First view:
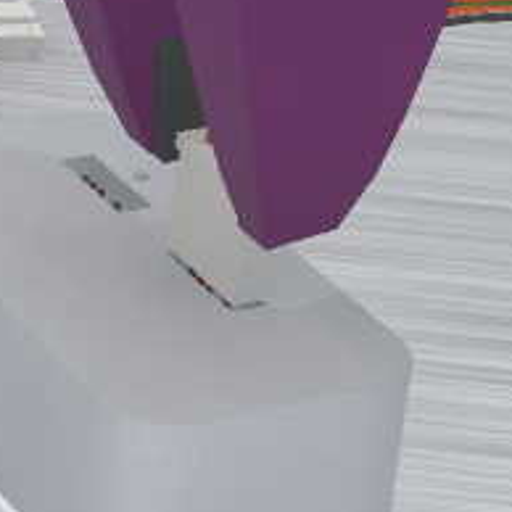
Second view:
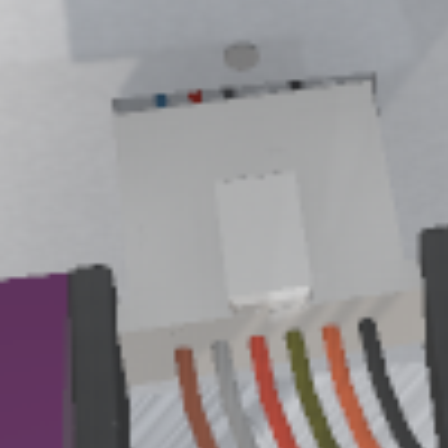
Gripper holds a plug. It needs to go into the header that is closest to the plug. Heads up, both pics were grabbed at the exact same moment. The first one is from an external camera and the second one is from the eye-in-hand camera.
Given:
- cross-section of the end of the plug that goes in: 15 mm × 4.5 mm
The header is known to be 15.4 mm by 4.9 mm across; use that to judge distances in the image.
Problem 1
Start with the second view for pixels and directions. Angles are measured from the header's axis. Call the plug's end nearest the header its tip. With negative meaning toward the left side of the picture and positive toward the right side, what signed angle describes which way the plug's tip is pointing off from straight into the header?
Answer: -2°
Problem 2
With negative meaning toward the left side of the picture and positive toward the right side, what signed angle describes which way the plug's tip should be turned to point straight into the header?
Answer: +2°
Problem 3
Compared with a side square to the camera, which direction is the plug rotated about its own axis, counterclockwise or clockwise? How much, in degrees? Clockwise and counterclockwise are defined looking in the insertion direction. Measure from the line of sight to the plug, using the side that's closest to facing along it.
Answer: Clockwise, 1°
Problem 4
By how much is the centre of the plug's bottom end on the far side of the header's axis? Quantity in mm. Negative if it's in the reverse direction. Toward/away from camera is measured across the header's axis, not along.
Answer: 0.0
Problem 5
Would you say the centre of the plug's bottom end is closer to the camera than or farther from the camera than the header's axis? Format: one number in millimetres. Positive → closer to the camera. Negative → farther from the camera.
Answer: 0.0
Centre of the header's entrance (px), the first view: [214, 278]
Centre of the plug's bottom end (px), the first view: [214, 274]
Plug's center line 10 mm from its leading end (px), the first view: [224, 203]
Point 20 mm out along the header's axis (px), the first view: [231, 131]
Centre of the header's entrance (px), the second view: [247, 113]
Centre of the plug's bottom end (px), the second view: [245, 118]
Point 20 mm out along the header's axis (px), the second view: [271, 396]
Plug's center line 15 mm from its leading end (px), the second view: [273, 325]
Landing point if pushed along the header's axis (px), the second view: [244, 113]
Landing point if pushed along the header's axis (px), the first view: [214, 277]
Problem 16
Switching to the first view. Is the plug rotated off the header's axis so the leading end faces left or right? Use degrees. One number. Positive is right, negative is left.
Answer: -1
